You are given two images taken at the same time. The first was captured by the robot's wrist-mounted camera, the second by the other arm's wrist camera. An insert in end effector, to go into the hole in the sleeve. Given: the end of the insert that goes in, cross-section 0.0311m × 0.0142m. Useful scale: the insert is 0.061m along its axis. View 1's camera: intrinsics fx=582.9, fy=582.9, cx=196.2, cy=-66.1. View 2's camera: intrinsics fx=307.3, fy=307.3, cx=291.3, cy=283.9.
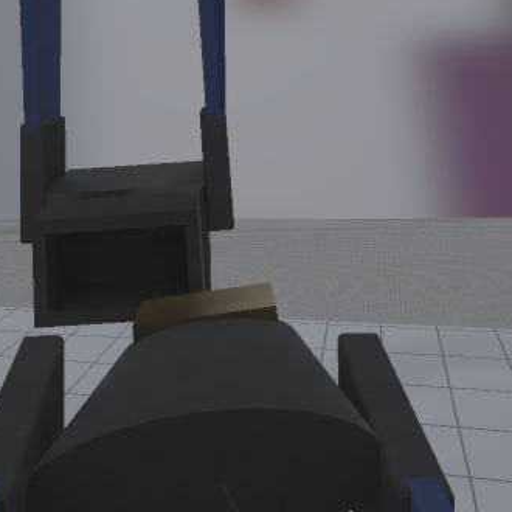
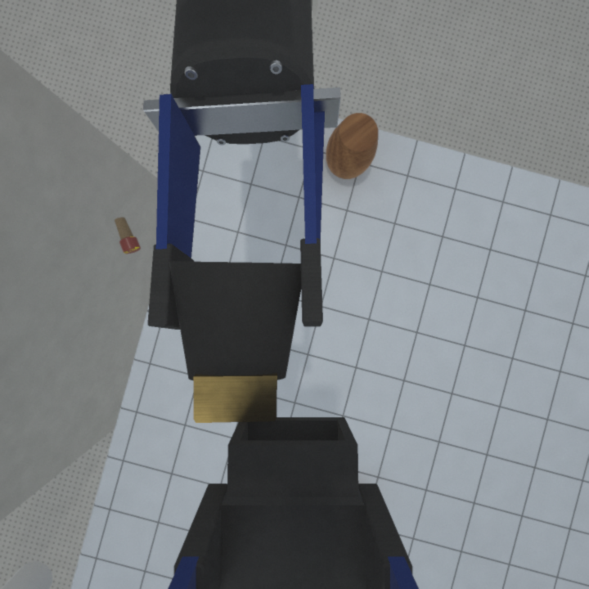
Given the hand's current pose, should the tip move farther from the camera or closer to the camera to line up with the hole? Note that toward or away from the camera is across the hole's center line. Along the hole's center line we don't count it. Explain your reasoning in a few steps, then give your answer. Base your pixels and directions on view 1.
View 1: tip at (210, 322), hole at (116, 268)
View 2: tip at (237, 413), hole at (292, 429)
Let g be the gap along the axis, d the offset away from view 1's camera, and s the offset to the right in view 1
s ≈ 24.7 mm
In view 1 it looks 2.6 mm out along the axis: 0.38 g + 0.91 d - 0.18 s = 2.6
In view 2 it looks 5.7 mm out along the axis: 0.93 g + 0.35 d + 0.09 s = 5.7
Solving: g = 1.0 mm, d = 7.3 mm
Answer: Closer
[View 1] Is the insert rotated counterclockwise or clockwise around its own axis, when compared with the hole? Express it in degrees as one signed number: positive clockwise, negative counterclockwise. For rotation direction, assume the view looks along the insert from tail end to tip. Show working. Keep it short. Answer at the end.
Across its tip, its midline runs from (149, 331) to (271, 314)
Matched to the hole, that would run from (149, 326) to (272, 319)
So it's rolled about 4° counterclockwise
Answer: -4
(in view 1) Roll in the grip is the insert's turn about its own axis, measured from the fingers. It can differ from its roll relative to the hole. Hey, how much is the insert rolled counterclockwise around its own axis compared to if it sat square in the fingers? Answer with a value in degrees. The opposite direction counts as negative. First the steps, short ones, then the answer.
Across its tip, its midline runs from (149, 331) to (271, 314)
Square in the fingers, that would run from (149, 322) to (272, 323)
So it's rolled about 8° counterclockwise
Answer: +8
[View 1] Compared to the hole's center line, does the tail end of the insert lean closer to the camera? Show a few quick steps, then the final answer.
If it were straight, the insert would be seen about 25° from end-on
It's seen about 18° from end-on
Its tail end leans 25 - 18 = 7° closer to the camera, so its tip points farther from the camera
Answer: Yes
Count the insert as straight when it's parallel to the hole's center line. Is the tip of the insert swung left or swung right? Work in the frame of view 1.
It's swung right.
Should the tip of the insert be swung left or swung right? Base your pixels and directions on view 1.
It should be swung left.
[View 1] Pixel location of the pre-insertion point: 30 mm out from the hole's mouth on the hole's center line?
(92, 332)
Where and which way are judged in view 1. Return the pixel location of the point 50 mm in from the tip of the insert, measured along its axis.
(203, 440)
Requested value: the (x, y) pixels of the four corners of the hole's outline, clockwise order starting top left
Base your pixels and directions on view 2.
(247, 420), (337, 420), (345, 440), (240, 440)
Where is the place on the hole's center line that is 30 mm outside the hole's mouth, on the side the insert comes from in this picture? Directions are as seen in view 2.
(292, 344)
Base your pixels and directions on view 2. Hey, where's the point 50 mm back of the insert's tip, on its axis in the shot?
(238, 289)
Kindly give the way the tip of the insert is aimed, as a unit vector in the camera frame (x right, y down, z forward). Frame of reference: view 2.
[-0.02, 1.00, 0.05]
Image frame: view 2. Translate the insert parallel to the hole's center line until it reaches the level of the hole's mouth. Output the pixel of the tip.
(237, 416)
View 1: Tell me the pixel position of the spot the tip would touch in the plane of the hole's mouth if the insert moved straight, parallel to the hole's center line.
(210, 320)
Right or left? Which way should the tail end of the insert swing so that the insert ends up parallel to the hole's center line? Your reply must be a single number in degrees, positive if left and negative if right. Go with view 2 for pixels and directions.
0
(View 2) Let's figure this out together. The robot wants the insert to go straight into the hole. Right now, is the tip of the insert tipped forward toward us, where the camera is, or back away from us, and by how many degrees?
Back away from us, 7 degrees.
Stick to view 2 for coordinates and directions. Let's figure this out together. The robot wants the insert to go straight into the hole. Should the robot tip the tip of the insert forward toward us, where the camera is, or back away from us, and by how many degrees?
Forward toward us, 7 degrees.
